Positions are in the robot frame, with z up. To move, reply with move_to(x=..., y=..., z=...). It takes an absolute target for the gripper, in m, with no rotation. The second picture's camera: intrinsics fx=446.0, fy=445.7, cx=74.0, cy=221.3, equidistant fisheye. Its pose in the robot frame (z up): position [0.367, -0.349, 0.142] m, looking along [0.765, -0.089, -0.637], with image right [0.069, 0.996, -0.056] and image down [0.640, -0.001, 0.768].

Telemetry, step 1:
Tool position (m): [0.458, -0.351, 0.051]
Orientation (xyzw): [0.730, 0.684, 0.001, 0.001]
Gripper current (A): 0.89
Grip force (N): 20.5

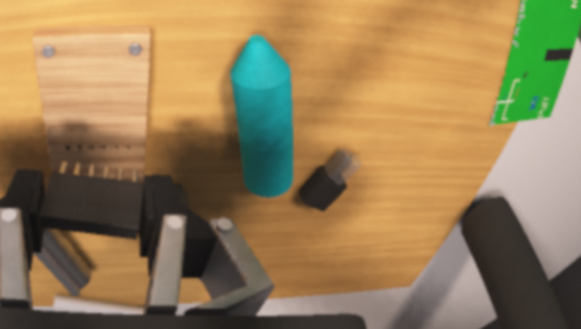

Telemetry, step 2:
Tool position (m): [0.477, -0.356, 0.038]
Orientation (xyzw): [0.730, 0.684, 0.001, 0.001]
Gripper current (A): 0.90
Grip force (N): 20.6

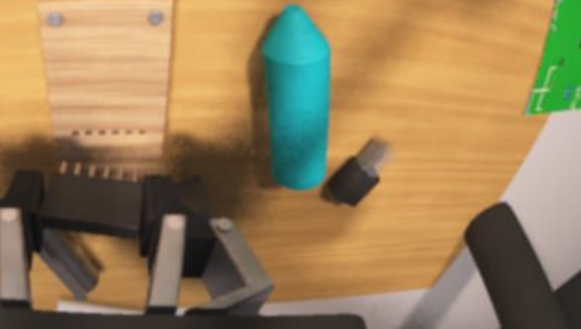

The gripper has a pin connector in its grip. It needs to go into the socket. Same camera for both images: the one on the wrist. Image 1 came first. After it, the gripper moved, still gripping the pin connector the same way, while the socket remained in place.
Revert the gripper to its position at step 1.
move_to(x=0.458, y=-0.351, z=0.051)

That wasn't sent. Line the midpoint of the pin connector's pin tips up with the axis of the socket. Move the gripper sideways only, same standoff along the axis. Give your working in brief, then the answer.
Now at [0.477, -0.356, 0.038]
Move by [-0.002, 0.003, 0.000]
x: 0.477 - 0.002 = 0.475
y: -0.356 + 0.003 = -0.353
z: 0.038 + 0.000 = 0.038
Answer: move_to(x=0.475, y=-0.353, z=0.038)
